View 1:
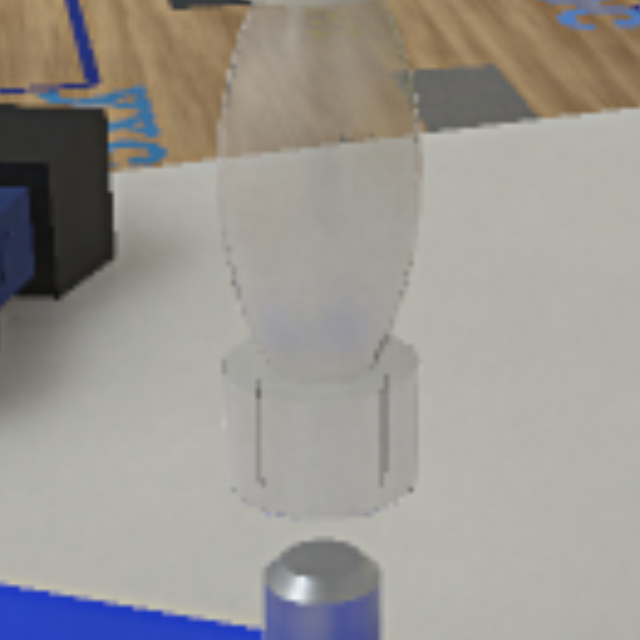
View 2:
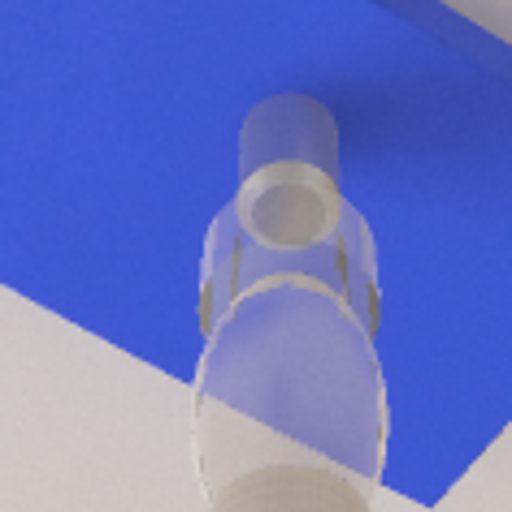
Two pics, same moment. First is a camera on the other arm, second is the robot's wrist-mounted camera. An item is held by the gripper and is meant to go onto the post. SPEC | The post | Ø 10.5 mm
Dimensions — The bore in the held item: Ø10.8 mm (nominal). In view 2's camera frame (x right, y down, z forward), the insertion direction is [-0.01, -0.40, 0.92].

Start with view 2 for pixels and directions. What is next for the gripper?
It's lined up and straight, so push it straight on.
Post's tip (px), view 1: (322, 558)
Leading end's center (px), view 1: (322, 478)
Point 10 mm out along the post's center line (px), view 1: (321, 454)
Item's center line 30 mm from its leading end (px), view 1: (319, 129)
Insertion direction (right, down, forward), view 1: [0.04, 0.83, 0.56]
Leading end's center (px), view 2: (289, 254)
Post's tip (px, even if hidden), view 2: (289, 214)
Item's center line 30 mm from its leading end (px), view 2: (289, 443)
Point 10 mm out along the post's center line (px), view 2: (288, 266)
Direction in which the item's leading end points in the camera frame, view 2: [-0.01, -0.40, 0.92]
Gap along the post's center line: 7.8 mm
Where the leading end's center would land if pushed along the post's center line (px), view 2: (289, 214)
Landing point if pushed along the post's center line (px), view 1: (322, 558)
